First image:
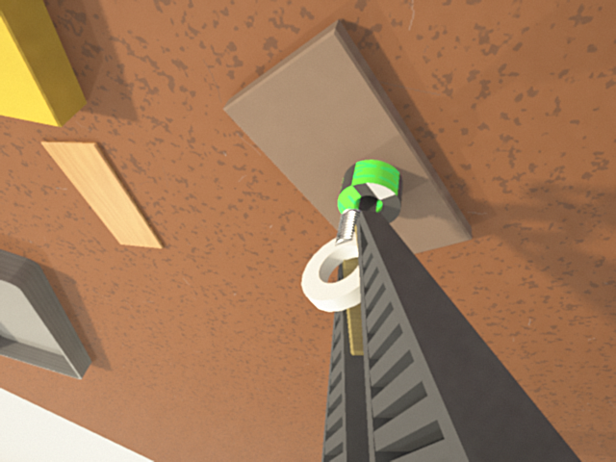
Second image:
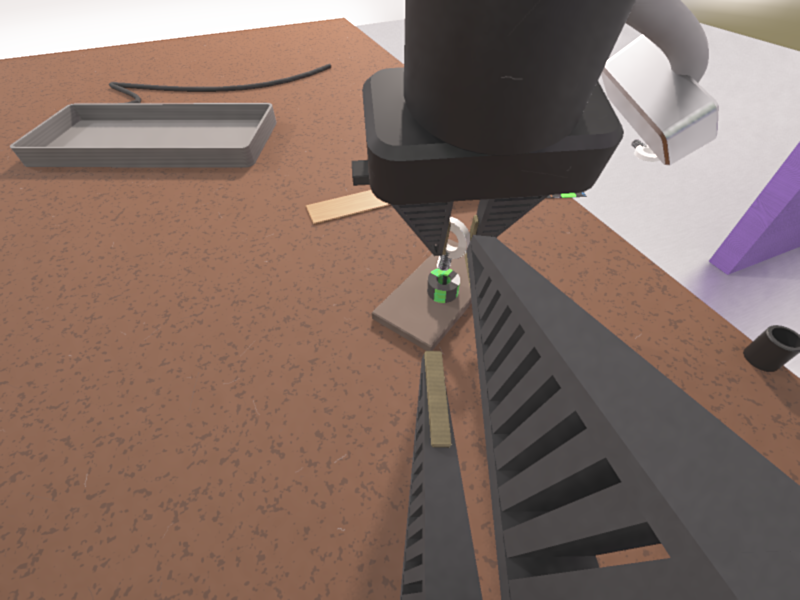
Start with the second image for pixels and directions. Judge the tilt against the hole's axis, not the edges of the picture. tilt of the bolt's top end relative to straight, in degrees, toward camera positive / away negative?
-3°

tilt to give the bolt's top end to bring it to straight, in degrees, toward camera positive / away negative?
+3°

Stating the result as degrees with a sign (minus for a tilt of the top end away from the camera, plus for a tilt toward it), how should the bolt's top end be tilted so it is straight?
+3°

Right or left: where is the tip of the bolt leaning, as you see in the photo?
left

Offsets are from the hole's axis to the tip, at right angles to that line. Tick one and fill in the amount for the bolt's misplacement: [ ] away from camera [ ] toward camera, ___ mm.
Away from camera, 4 mm

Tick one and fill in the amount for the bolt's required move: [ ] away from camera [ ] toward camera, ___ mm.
Toward camera, 4 mm

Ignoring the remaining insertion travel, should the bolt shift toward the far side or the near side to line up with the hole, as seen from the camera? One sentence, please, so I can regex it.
It should shift toward the near side.

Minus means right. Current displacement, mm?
1 mm

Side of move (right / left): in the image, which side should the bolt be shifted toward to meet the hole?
Right

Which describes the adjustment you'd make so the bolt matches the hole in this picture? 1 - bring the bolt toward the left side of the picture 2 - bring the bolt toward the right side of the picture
2
